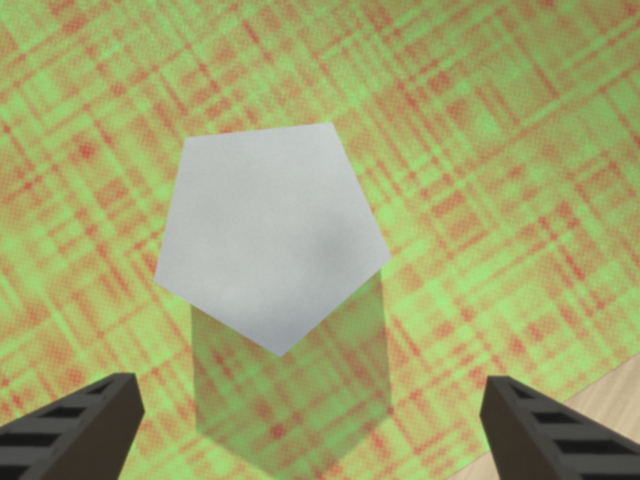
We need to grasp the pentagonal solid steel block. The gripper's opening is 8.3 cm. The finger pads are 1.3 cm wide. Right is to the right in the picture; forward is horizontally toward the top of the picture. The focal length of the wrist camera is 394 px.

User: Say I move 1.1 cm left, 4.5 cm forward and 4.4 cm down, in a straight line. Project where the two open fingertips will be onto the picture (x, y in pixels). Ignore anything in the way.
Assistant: [170, 221] and [402, 221]

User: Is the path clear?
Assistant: No

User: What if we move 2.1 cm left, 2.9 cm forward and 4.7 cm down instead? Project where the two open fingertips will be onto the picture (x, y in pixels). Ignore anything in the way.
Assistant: [146, 264] and [374, 264]

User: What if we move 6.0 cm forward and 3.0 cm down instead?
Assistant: [186, 172] and [445, 170]

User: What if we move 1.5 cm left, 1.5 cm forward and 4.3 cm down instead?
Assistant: [156, 305] and [390, 306]

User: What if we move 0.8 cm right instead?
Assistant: [172, 392] and [516, 396]

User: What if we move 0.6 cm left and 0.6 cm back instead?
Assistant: [115, 416] and [457, 420]

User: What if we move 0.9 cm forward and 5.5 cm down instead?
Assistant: [209, 314] and [426, 315]

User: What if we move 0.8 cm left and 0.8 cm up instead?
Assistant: [87, 405] and [460, 409]
